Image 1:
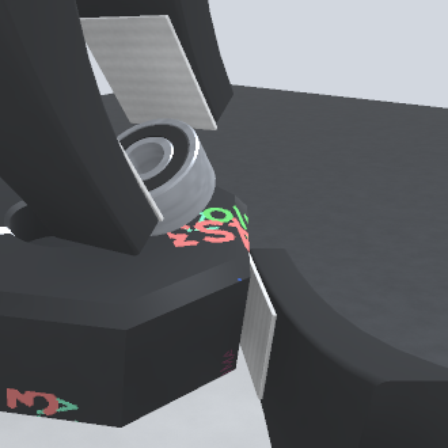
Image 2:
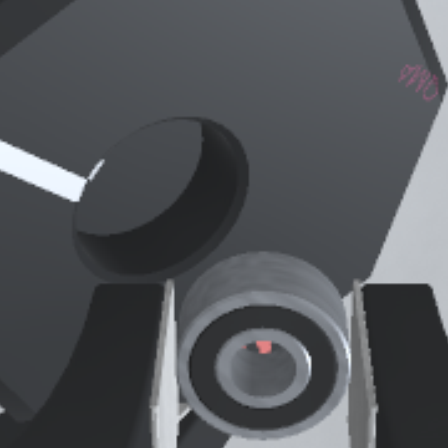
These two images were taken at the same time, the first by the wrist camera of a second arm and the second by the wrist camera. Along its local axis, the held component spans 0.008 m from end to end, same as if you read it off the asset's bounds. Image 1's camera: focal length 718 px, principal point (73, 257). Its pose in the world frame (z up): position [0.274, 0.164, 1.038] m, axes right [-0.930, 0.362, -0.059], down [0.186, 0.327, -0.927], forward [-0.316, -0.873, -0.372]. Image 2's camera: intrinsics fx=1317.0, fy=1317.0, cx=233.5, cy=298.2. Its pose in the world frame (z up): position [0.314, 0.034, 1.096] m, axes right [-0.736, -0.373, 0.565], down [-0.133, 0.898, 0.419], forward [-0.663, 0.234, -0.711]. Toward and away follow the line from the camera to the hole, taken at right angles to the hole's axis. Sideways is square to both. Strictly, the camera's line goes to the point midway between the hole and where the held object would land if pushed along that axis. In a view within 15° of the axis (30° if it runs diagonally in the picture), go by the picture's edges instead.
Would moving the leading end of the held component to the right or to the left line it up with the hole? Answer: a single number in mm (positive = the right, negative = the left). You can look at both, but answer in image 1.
-16.4

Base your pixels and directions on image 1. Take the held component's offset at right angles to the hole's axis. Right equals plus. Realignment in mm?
-16.4 mm

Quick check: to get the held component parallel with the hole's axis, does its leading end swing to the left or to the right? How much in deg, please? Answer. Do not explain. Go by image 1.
left, 26°

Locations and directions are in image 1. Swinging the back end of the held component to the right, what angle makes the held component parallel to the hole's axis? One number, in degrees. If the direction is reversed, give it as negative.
26

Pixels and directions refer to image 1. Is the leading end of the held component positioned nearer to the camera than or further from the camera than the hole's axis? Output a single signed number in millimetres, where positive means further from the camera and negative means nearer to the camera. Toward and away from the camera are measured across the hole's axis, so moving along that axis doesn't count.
-1.2

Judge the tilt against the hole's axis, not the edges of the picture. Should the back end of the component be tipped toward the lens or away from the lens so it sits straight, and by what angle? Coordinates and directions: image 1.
Away from the lens, 20°

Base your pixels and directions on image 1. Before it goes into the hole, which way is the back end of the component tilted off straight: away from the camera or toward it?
The back end is tilted 20° toward the camera.
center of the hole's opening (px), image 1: (61, 218)
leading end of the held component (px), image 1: (163, 193)
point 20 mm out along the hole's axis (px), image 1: (60, 101)
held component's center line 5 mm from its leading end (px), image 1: (151, 172)
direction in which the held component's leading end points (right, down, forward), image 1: [0.45, 0.58, 0.69]
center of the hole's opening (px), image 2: (163, 204)
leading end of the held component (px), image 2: (262, 326)
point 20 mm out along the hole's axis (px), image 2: (270, 327)
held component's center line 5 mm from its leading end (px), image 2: (263, 352)
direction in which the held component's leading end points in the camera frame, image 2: [0.02, -0.49, 0.87]
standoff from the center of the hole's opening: 5.8 mm
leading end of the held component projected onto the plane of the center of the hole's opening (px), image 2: (234, 293)
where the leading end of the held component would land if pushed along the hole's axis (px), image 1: (160, 225)

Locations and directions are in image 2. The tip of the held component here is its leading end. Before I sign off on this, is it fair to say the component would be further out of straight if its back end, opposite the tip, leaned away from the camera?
No

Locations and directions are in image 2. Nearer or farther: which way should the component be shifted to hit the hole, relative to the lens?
Nearer

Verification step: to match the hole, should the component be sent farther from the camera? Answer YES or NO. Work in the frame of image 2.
NO
